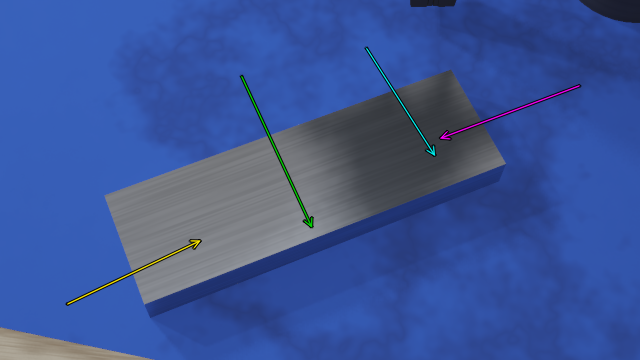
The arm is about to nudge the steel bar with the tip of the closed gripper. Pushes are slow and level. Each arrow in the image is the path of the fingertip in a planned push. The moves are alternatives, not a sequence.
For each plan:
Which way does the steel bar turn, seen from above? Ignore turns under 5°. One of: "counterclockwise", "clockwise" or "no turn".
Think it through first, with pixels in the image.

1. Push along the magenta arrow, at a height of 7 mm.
Center of mass: [307, 188]
Path: [579, 85] to [441, 137]
The line of the push goes through the center of mass.
That leaves almost no lever to turn it.
Answer: no turn

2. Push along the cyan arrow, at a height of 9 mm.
Center of mass: [307, 188]
Path: [366, 48] to [434, 154]
Looking along the push, its line passes 48 mm left of the center of mass.
Pushing on the left turns it clockwise.
Answer: clockwise
